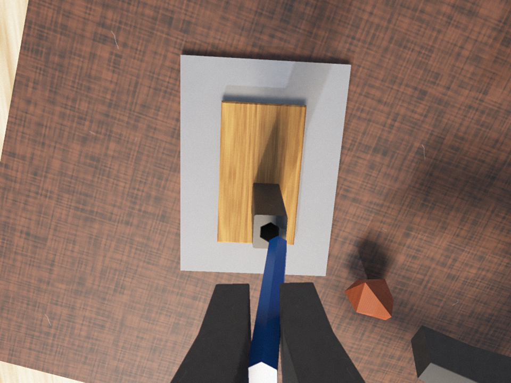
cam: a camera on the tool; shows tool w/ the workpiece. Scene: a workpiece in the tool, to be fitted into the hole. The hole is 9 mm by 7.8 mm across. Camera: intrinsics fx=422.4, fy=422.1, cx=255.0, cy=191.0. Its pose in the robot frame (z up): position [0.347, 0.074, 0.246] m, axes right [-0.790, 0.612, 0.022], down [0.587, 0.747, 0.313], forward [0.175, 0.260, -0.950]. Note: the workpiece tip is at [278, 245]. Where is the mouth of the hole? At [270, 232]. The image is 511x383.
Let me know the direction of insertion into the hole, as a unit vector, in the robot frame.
[0.00, 0.00, -1.00]
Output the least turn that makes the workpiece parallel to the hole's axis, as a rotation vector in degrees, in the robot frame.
[-5, -5, 0]
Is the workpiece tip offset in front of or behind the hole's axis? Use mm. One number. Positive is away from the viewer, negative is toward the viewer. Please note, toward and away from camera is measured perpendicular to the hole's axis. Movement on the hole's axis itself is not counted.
4.1
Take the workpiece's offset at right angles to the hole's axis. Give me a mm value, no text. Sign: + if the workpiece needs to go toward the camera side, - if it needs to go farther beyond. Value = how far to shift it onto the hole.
4.1
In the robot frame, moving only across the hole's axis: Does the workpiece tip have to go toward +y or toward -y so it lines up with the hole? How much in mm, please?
-y, 4.8 mm
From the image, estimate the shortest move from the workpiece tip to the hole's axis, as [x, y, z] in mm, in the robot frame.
[0.3, -4.8, 0.0]
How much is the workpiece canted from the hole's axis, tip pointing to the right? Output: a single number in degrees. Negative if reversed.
7
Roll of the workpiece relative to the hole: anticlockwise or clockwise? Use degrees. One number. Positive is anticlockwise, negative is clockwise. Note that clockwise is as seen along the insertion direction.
5
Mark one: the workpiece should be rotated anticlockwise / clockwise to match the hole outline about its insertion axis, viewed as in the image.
clockwise
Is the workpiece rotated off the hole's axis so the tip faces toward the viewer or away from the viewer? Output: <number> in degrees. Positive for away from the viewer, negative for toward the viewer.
2
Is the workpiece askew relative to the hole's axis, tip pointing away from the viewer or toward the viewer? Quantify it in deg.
Away, 2°
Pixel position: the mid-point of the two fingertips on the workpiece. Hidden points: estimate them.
[265, 319]
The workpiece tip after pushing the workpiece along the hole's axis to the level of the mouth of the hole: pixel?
[277, 240]
